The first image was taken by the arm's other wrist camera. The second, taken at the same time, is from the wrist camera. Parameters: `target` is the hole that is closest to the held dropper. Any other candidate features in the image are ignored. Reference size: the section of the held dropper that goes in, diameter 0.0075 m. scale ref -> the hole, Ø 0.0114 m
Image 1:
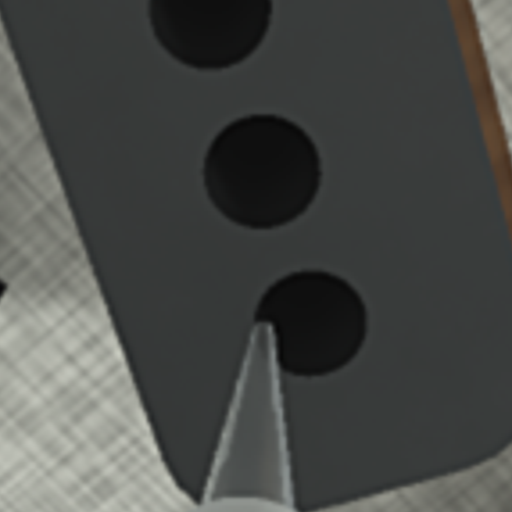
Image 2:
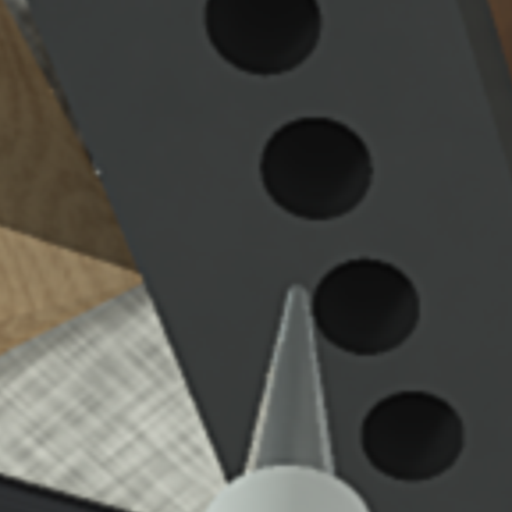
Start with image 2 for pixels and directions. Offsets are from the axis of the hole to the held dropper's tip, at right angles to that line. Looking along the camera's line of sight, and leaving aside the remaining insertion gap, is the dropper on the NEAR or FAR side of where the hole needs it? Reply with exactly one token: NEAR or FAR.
NEAR

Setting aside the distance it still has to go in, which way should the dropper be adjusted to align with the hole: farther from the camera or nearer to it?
Farther

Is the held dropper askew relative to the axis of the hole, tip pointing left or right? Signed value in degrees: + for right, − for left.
-2

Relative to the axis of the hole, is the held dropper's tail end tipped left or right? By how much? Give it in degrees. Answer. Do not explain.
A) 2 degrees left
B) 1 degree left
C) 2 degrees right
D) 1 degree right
C
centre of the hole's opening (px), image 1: (262, 172)
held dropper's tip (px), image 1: (263, 330)
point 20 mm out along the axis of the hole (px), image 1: (263, 242)
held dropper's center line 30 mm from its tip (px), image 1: (249, 497)
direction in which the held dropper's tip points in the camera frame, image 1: [0.07, -0.48, 0.87]
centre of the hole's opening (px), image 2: (316, 169)
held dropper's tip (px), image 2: (297, 294)
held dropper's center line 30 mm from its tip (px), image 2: (290, 460)
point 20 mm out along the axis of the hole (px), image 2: (306, 245)
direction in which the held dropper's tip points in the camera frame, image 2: [-0.16, -0.44, 0.88]
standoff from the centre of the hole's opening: 35.6 mm
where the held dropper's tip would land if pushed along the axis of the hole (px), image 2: (317, 150)
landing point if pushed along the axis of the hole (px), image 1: (260, 192)
